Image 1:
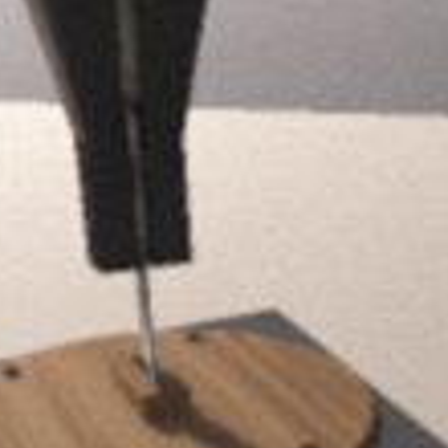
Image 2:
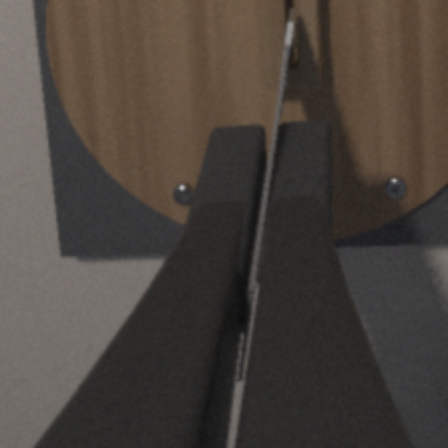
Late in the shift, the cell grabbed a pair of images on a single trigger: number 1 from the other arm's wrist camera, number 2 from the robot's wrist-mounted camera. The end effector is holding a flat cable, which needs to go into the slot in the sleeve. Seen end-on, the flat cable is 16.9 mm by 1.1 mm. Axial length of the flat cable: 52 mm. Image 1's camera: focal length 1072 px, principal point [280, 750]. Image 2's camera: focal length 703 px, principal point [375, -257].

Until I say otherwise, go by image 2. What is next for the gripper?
Swing the flat cable's back end 9 degrees toward the camera, pivoting on its tip. Roll it 9 degrees counterclockwise, as seen from its back end. Shift the flat cable 2.4 mm toward the camera. Then slide it straight in.

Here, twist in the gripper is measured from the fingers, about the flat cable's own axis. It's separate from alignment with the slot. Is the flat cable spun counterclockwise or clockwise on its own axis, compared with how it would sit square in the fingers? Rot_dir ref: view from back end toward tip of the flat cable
clockwise
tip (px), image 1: [149, 367]
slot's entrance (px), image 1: [148, 369]
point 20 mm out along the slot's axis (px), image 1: [137, 275]
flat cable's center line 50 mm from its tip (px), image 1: [129, 117]
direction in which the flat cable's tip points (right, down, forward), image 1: [-0.02, 0.64, 0.76]
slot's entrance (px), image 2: [290, 28]
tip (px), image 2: [288, 43]
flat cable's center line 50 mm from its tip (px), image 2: [248, 316]
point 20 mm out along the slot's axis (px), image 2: [278, 93]
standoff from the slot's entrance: 1.5 mm
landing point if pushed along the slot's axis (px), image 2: [289, 39]
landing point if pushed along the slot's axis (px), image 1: [149, 373]

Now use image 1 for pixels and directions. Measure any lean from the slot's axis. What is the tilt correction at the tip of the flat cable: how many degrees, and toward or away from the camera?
9° toward the camera

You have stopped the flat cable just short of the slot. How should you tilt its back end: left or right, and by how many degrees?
Left, 2°

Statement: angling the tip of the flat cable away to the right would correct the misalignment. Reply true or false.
true

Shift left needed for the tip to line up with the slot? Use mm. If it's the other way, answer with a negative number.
0.2
